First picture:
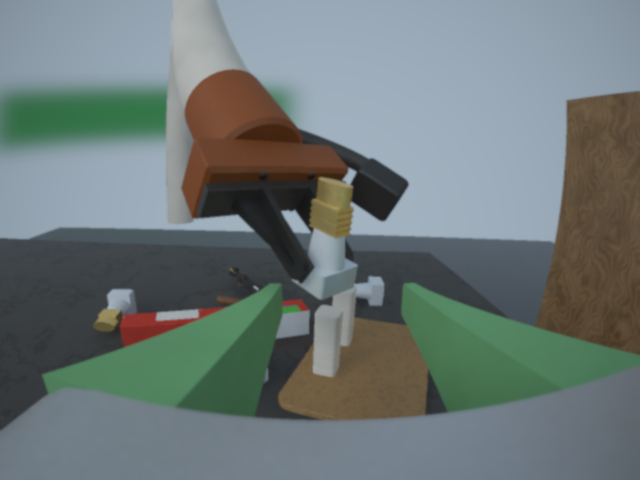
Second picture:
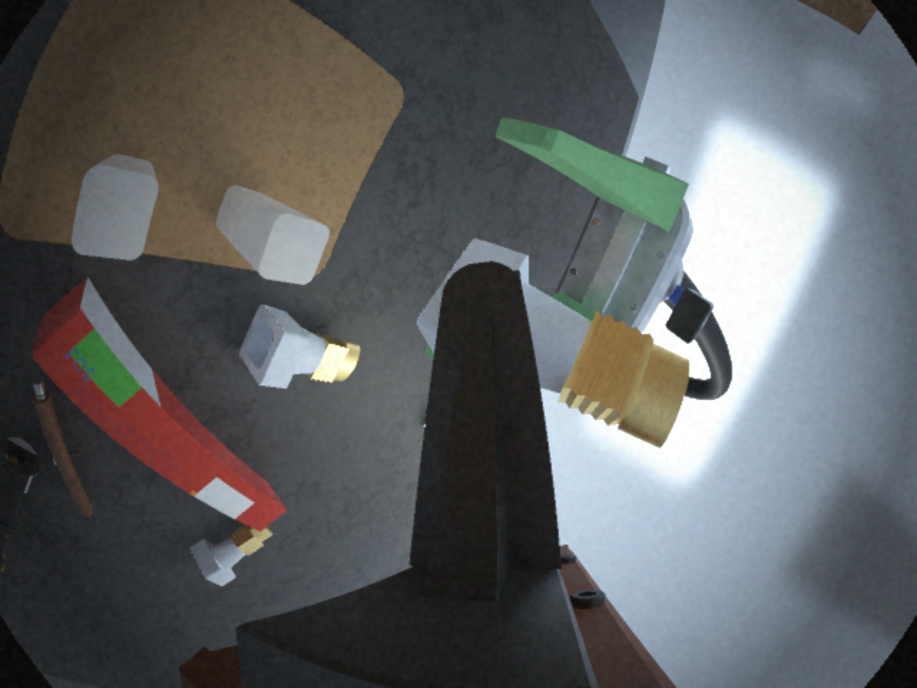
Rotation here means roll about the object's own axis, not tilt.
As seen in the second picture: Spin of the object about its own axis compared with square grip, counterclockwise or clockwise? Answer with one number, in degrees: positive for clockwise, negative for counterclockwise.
0
